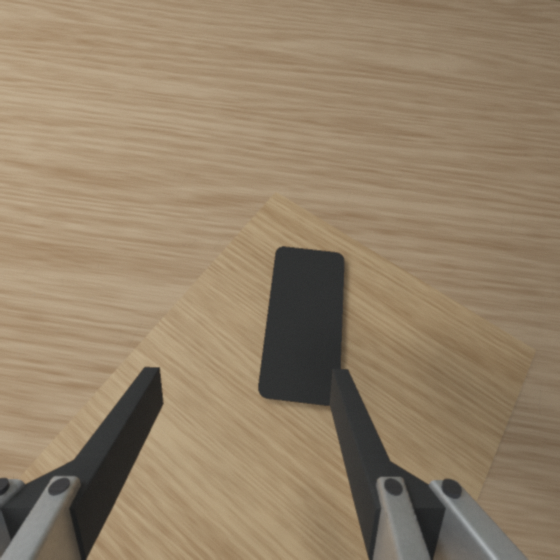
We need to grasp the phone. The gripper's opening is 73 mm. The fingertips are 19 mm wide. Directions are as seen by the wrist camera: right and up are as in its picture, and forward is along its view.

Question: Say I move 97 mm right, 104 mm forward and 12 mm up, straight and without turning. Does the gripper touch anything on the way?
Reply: No

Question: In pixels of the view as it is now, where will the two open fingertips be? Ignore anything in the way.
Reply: (340, 324) and (436, 326)

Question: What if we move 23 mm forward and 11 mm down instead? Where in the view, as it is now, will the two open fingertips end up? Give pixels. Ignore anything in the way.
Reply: (179, 393) and (323, 394)

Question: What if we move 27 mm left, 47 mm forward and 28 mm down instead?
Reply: (144, 407) and (271, 408)

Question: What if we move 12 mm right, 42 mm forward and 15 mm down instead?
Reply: (211, 387) and (340, 388)

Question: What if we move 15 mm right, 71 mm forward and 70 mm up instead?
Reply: (225, 243) and (337, 245)

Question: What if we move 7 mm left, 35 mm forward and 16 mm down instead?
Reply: (173, 394) and (308, 395)

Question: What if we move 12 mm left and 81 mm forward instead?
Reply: (188, 346) and (294, 348)

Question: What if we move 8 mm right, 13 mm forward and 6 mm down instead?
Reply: (190, 388) and (344, 390)
